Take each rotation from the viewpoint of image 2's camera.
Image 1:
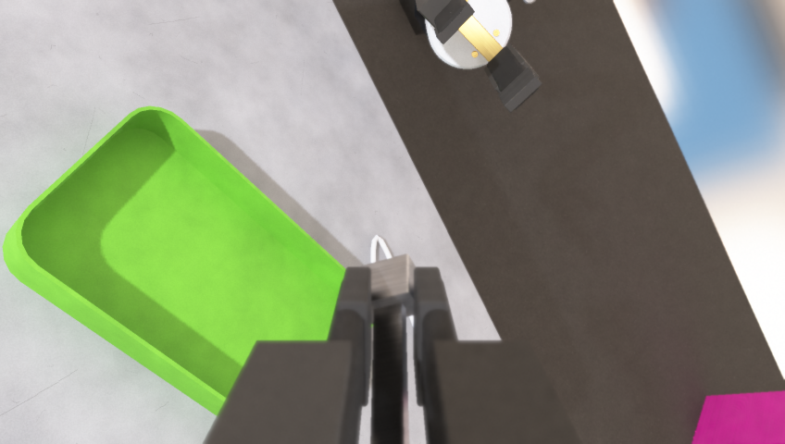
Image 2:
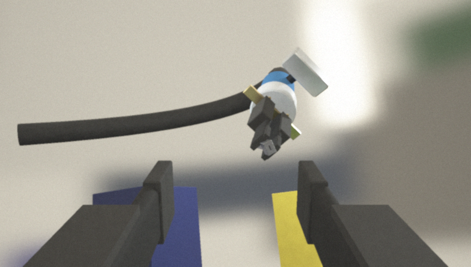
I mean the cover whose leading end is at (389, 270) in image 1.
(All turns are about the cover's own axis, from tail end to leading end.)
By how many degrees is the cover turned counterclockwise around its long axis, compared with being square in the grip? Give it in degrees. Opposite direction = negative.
-22
